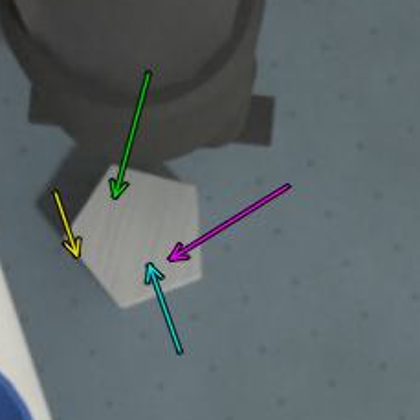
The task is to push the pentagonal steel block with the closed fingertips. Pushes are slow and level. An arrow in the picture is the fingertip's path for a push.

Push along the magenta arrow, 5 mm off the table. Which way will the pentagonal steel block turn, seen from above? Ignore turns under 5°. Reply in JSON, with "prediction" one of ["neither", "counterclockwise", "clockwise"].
{"prediction": "clockwise"}
